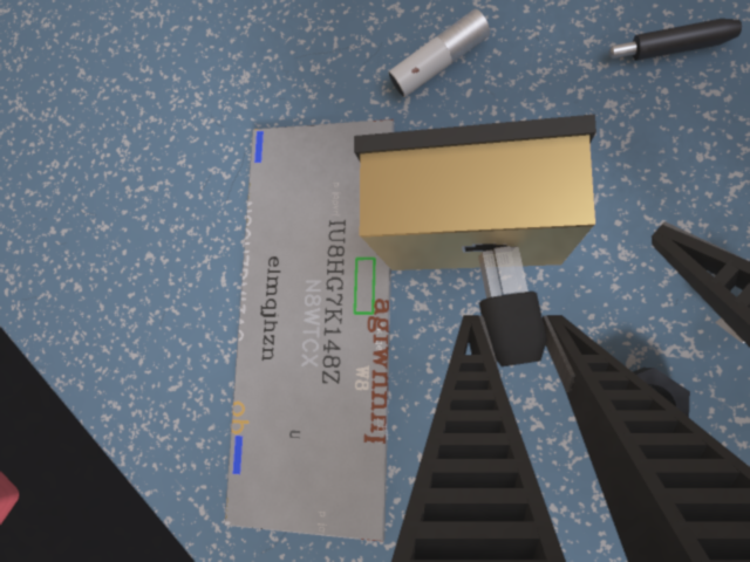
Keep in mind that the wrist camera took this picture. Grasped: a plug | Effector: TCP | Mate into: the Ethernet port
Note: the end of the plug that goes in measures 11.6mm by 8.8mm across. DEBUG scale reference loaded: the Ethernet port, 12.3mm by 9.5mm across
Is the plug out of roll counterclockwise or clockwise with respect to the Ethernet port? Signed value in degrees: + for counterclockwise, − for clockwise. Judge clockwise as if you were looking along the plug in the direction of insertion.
-12
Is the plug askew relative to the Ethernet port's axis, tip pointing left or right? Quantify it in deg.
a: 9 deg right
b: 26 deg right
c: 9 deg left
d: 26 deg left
c
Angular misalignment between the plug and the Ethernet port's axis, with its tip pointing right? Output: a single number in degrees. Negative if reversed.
-9
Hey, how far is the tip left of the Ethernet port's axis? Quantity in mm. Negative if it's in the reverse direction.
-4
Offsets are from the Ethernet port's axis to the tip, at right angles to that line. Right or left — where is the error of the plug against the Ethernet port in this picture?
Right
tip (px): (497, 251)
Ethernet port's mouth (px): (484, 248)
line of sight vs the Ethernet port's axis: 77 deg
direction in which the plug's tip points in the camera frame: [-0.15, -0.97, 0.19]
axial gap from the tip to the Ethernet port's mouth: 1 mm
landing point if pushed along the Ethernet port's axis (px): (497, 247)
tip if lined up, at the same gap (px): (484, 251)
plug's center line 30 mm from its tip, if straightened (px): (501, 344)
